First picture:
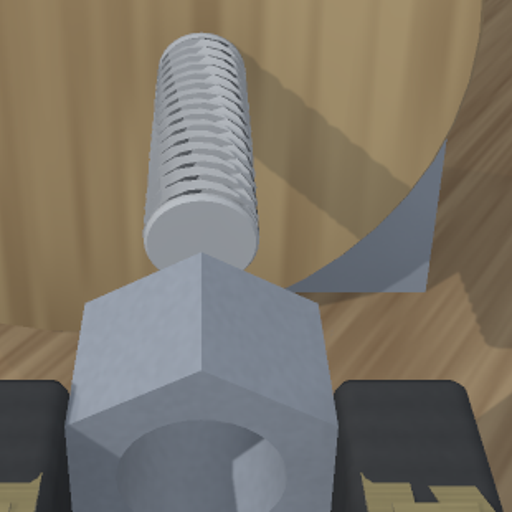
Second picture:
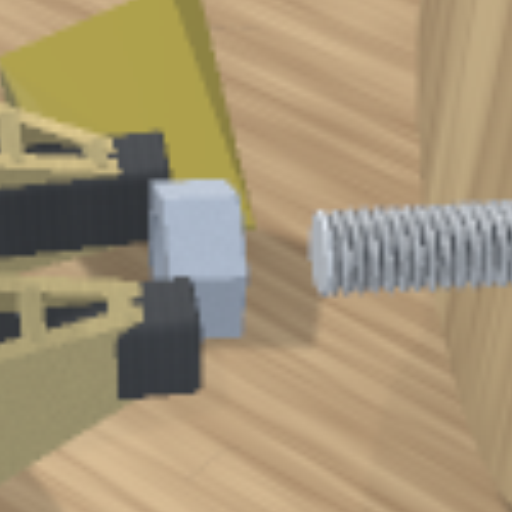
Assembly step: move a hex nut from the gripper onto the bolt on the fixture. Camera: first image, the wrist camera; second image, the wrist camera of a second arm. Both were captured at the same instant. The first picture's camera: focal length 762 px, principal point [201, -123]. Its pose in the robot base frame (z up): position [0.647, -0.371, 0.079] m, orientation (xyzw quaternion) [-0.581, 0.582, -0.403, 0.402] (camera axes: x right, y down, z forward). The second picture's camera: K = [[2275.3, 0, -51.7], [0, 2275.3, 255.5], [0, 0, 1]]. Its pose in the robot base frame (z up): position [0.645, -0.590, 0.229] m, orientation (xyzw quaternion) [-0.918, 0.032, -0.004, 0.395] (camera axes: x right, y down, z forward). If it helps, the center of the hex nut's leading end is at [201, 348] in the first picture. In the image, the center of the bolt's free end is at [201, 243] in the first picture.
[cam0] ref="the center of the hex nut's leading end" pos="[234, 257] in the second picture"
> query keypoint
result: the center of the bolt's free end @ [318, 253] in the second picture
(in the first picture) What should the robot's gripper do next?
It's lined up and straight, so push it straight on.
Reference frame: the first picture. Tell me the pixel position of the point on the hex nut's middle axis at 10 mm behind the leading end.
[201, 475]
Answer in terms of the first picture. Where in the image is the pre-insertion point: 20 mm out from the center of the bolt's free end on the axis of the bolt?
[201, 458]
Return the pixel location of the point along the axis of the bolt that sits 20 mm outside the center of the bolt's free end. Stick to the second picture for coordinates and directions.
[169, 261]
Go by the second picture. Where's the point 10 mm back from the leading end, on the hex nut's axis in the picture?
[160, 260]
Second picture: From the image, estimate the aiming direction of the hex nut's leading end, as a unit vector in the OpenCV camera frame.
[1.00, -0.05, 0.03]
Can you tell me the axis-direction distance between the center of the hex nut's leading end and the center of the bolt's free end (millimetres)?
11.3
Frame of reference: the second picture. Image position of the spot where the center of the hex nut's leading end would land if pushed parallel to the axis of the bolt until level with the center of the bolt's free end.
[318, 252]
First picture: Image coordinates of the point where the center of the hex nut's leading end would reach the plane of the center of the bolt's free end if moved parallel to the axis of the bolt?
[201, 242]
